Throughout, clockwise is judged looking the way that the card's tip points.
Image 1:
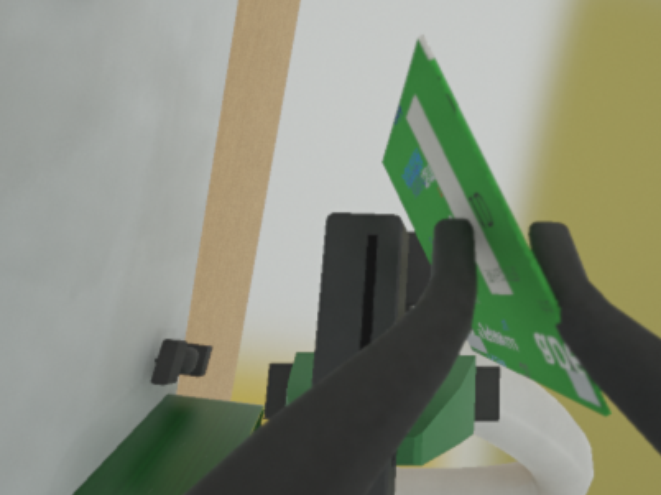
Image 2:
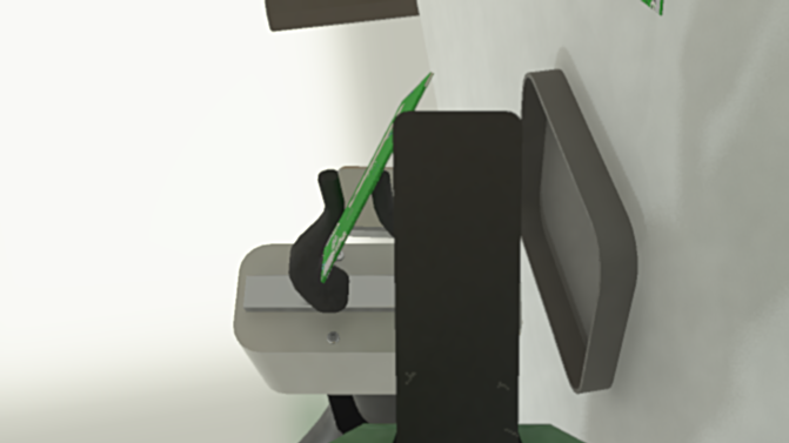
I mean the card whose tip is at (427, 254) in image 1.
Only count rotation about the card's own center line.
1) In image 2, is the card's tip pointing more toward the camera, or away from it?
toward

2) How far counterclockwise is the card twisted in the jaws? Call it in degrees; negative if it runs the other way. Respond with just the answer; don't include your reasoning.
29
